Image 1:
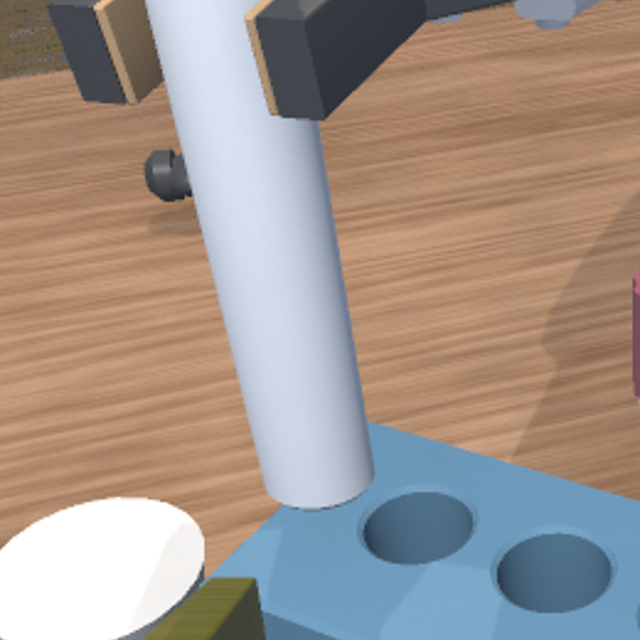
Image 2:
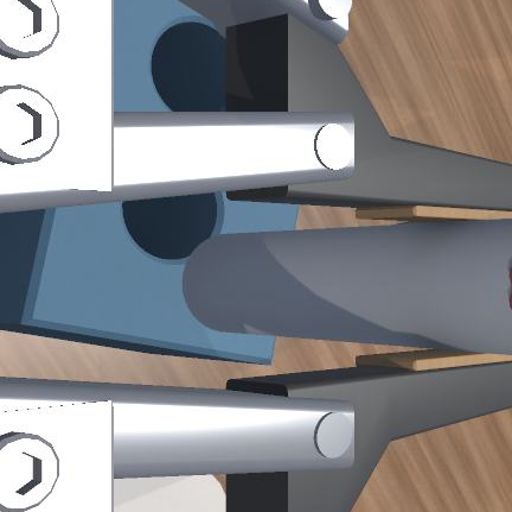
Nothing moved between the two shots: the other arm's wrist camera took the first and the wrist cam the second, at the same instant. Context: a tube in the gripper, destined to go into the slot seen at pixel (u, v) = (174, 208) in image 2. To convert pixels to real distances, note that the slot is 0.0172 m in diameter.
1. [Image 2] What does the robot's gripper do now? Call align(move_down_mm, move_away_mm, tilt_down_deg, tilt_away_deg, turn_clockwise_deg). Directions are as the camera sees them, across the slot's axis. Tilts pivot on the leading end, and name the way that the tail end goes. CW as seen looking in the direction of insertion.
align(-12.6, -3.6, 0, 5, 0)
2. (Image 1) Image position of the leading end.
(321, 482)
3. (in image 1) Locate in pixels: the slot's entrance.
(417, 522)
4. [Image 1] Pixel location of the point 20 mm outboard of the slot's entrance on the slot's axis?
(397, 416)
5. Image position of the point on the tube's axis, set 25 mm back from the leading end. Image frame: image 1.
(289, 326)
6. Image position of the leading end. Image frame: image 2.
(226, 282)
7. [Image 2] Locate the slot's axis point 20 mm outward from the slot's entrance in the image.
(242, 203)
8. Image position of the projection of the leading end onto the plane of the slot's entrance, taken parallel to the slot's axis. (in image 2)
(196, 282)
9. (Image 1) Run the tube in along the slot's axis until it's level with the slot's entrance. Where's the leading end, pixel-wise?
(333, 528)
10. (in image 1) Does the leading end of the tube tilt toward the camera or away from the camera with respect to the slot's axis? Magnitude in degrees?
Toward, 4.2 degrees
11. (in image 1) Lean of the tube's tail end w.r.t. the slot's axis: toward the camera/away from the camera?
Away
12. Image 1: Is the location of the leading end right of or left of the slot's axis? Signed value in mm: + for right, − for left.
-12.8
